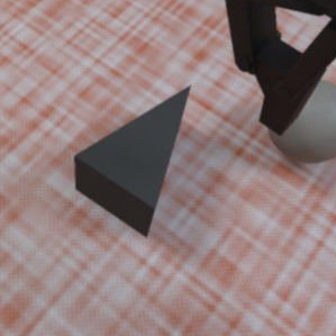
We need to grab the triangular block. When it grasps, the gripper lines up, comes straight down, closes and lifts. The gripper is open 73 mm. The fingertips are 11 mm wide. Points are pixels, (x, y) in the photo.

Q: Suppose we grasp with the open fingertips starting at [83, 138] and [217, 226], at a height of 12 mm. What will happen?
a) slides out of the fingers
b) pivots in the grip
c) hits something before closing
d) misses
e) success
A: e
